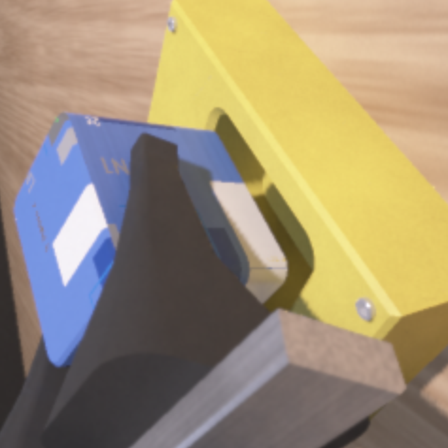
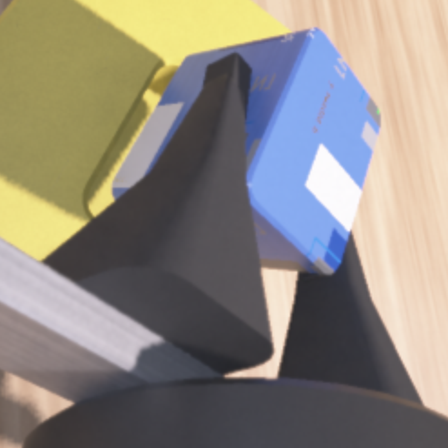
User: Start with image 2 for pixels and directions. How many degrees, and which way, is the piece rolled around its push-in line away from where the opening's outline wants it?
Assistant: 2° clockwise.

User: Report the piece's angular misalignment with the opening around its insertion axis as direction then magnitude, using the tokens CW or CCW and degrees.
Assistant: CW 2

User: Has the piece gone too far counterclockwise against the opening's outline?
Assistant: No

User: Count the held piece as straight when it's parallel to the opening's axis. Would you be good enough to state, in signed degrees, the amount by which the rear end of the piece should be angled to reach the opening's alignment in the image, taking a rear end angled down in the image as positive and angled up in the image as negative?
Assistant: -13°

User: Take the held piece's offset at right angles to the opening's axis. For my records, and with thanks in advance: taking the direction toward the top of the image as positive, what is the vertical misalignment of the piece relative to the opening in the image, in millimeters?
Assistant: +1.1 mm

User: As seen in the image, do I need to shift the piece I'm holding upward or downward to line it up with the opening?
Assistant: downward

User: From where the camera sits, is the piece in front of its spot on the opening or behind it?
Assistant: in front

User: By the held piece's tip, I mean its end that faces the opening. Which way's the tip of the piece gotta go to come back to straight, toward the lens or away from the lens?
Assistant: Away

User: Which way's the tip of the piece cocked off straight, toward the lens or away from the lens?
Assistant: Toward
